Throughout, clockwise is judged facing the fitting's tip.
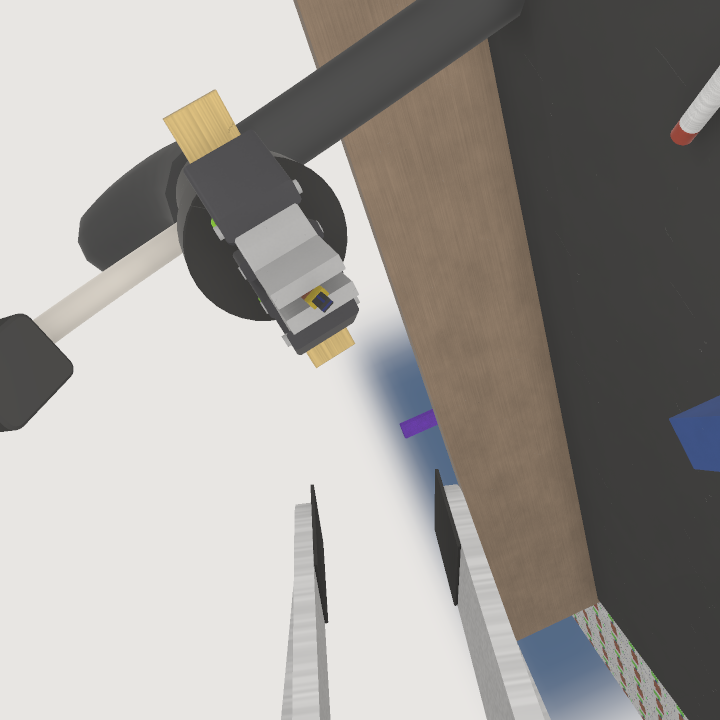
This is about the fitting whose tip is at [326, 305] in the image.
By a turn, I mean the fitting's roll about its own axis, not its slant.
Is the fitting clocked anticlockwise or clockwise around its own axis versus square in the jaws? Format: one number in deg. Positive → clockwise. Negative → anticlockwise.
-16.8
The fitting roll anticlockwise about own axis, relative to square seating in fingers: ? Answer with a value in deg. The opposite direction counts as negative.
16.8
